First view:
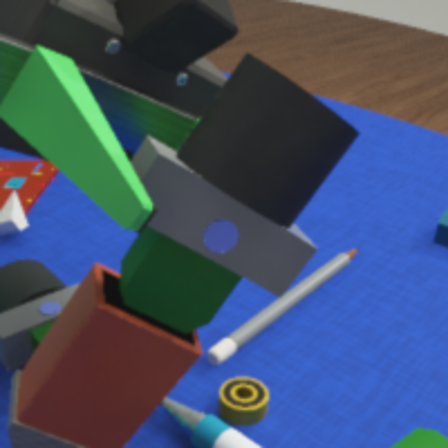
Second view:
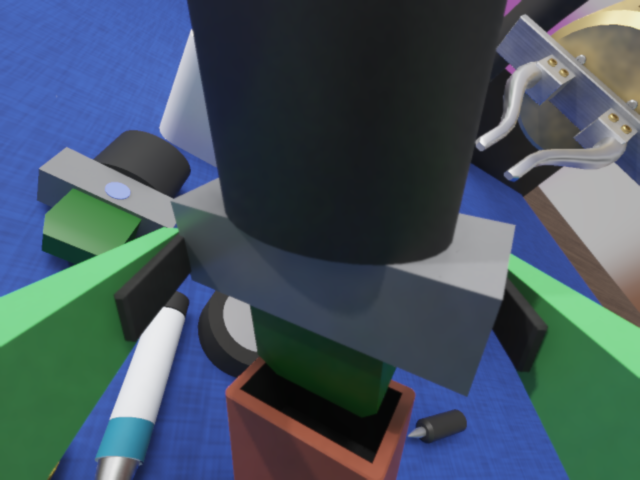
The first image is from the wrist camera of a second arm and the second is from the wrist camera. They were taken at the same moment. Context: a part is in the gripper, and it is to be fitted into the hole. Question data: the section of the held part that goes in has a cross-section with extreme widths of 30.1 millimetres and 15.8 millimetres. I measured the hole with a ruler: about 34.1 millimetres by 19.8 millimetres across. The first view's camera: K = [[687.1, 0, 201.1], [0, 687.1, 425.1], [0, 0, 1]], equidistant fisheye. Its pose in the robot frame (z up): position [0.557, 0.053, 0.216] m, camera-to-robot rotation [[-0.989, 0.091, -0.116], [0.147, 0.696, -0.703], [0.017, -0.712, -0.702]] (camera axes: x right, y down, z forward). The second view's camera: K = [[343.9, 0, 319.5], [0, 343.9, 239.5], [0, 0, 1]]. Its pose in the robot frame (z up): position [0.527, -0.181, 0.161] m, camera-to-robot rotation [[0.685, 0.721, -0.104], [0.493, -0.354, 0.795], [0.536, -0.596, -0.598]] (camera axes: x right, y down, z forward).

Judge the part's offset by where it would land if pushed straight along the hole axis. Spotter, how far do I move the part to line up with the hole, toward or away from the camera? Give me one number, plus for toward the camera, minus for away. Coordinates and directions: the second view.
+3.5 mm
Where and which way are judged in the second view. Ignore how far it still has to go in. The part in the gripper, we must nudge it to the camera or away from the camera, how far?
To the camera, 3.5 mm.
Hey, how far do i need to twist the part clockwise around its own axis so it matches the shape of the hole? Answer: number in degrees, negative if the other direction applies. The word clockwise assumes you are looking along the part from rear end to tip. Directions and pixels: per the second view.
0
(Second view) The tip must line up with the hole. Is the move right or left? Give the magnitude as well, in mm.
Left, 1.5 mm
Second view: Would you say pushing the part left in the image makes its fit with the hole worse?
No
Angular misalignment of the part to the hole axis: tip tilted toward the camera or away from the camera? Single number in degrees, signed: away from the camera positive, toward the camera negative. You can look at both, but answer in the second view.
7
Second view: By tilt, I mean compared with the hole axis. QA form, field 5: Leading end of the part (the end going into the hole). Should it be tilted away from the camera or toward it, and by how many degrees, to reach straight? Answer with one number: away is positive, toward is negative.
-7°
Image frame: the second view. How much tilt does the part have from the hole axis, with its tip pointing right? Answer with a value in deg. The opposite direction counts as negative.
3
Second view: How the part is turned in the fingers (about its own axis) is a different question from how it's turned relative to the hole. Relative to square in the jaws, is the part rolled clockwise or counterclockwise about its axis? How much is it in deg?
Clockwise, 26°
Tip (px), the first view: (152, 310)
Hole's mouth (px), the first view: (148, 307)
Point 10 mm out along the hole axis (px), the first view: (166, 284)
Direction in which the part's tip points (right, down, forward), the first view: [-0.55, 0.72, 0.41]
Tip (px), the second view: (329, 375)
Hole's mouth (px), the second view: (321, 391)
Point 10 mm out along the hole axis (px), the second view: (323, 359)
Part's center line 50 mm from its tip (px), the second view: (329, 188)
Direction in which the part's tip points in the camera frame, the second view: [0.01, 0.85, 0.53]
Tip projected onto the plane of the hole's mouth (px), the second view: (328, 380)
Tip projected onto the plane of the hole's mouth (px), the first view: (149, 314)
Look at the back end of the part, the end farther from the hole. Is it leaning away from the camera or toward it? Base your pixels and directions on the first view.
Away
